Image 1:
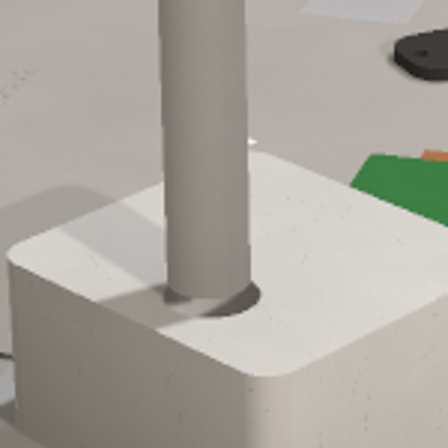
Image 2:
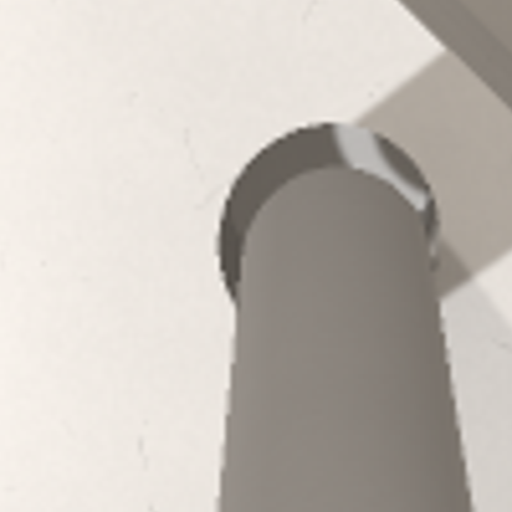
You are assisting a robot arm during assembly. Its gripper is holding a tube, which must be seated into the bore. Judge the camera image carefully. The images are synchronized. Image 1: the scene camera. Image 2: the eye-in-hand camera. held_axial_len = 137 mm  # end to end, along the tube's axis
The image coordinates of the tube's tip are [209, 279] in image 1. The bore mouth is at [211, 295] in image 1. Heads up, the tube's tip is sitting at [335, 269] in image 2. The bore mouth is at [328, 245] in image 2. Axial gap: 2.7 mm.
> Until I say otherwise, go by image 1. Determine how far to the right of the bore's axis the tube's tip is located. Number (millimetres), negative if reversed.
-0.4
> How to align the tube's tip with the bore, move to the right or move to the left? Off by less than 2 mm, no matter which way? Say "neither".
neither
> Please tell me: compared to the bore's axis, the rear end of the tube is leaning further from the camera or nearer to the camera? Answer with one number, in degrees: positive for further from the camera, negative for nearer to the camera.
0
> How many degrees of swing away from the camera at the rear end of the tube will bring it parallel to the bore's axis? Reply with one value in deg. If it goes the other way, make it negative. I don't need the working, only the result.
0
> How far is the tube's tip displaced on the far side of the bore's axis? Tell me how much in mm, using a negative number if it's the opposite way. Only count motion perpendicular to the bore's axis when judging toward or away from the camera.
1.3
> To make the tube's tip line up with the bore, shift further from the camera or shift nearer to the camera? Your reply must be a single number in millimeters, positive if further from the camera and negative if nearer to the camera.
-1.3
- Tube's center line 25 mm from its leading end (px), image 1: [205, 164]
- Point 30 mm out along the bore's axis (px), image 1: [208, 156]
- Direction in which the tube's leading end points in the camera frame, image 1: [-0.01, 0.91, 0.42]
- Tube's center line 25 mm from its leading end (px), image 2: [338, 365]
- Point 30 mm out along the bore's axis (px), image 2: [331, 358]
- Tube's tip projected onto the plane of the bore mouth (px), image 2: [335, 260]
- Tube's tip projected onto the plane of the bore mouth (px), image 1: [209, 292]
